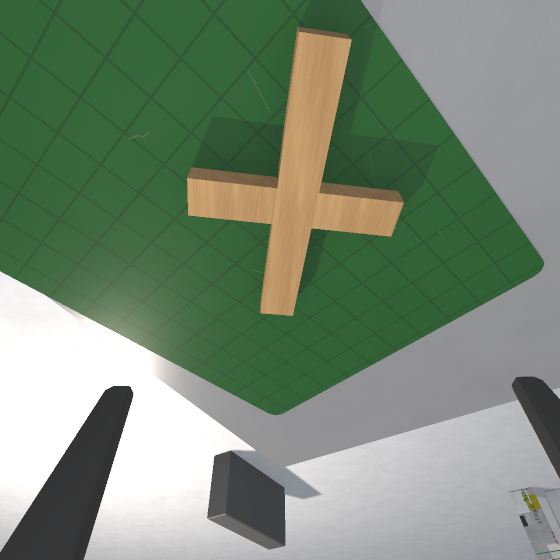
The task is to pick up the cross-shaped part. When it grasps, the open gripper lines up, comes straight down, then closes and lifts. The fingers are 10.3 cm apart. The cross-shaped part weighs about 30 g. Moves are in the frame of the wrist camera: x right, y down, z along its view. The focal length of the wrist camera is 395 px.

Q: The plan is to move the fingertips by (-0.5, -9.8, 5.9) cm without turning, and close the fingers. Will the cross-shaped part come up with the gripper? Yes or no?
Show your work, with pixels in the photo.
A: Open fingertips: (173, 118) and (418, 111)
Their height above the table: 0.5 cm
Way in: clear.
The fingers overlap it by 0.6 cm from their tips.
Width at the pads: 1.9 cm
Once gripped, the pads press on it about 5° from head-on.
Weight: about 30 g
Center of mass: (294, 203), 4.2 cm horizontally from the middle of where it's gripped
The pads can hold that.
Answer: Yes

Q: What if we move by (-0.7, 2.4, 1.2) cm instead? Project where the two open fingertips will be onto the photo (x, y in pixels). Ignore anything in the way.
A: (124, 457) and (467, 449)

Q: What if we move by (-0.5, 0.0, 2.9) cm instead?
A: (150, 366) and (449, 359)

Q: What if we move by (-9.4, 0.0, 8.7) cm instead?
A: (7, 340) and (217, 335)
